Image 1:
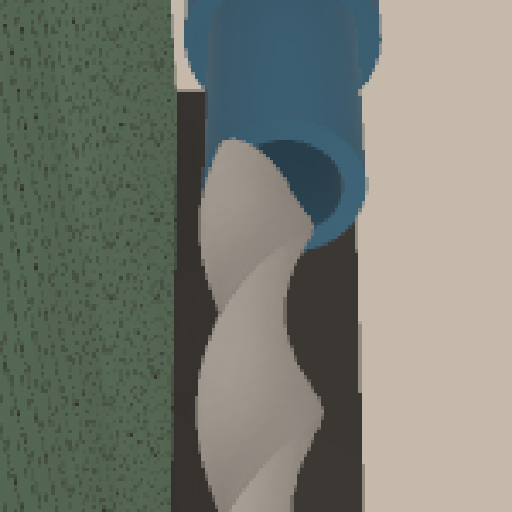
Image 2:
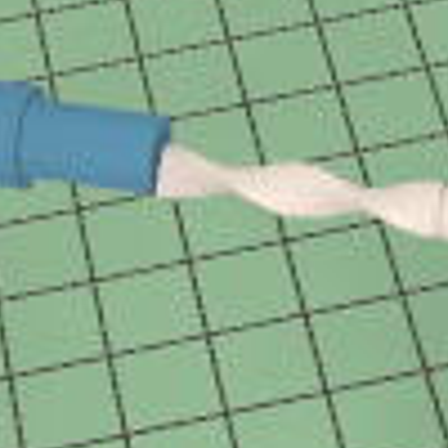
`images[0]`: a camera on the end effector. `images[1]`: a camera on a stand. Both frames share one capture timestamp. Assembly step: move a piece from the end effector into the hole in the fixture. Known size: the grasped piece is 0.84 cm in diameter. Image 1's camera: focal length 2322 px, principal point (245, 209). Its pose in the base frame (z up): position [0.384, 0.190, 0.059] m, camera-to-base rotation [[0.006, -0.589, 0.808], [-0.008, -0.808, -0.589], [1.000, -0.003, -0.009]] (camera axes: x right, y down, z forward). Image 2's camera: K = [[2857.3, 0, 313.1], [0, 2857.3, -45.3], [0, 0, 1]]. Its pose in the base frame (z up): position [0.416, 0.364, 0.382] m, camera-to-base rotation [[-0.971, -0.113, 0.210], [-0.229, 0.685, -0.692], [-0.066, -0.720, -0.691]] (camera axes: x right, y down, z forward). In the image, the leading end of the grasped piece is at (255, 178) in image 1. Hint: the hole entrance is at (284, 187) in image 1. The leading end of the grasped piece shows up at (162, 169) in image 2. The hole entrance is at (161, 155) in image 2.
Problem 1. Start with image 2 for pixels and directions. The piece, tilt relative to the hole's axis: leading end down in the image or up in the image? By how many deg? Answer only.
1° up
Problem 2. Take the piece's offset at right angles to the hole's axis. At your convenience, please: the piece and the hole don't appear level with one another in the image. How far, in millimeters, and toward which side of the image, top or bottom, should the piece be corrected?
Toward the top, 2 mm
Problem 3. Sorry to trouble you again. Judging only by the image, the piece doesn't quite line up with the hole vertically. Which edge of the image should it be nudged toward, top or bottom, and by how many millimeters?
Top, 2 mm
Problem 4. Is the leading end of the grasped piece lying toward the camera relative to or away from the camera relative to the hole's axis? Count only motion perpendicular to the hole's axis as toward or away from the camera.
Away
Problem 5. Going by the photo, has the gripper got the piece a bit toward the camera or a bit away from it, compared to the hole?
A bit away from the camera, 1 mm.
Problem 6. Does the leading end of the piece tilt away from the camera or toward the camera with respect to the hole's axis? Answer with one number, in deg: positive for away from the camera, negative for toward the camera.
2
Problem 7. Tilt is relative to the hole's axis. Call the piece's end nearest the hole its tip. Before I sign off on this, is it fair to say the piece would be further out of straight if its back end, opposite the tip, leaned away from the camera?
No
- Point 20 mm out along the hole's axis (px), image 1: (287, 358)
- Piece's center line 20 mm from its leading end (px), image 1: (258, 342)
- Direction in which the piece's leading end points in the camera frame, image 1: [-0.01, -0.57, 0.82]
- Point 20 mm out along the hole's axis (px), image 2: (288, 171)
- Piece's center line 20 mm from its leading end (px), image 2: (288, 188)
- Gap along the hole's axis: 0 mm
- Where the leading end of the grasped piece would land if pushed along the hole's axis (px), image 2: (161, 169)
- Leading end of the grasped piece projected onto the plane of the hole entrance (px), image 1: (255, 176)
